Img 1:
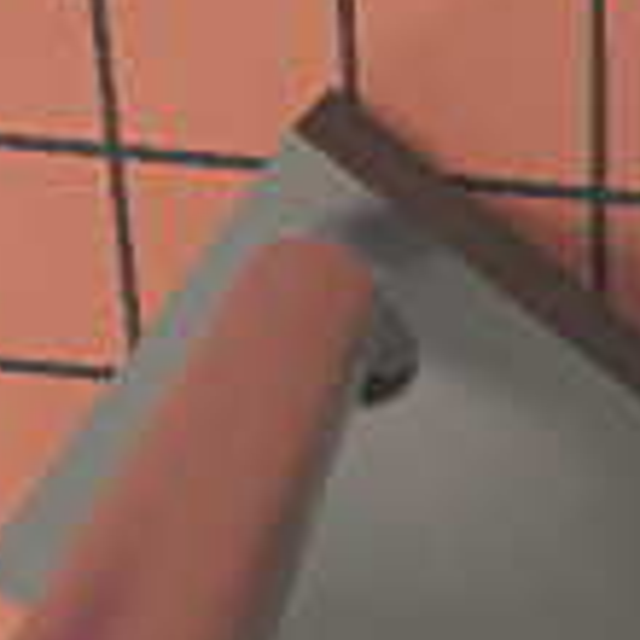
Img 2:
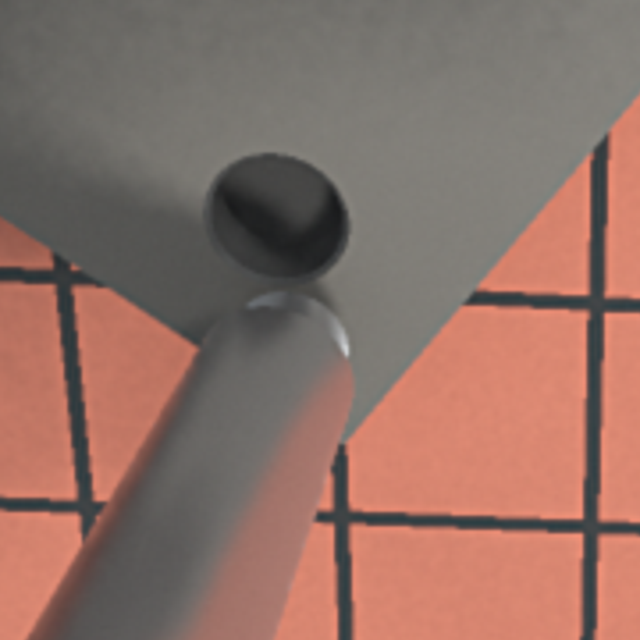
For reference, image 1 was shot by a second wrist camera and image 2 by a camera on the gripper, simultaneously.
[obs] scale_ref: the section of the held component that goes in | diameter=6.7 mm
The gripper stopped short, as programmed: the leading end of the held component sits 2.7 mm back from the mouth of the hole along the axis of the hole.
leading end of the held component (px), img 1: (326, 272)
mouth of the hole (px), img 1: (357, 350)
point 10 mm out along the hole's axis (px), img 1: (313, 413)
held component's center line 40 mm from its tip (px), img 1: (175, 590)
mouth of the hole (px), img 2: (276, 221)
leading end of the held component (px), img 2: (292, 342)
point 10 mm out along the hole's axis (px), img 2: (258, 298)
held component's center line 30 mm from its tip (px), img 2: (175, 600)
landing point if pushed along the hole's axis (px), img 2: (296, 321)
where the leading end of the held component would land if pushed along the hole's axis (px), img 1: (338, 257)
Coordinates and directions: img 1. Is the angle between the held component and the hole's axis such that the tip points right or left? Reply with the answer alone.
left
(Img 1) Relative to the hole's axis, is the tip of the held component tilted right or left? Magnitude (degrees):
left, 5°
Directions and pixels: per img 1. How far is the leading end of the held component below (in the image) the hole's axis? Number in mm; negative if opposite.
-6
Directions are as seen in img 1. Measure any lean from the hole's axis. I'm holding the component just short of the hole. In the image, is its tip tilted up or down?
Up
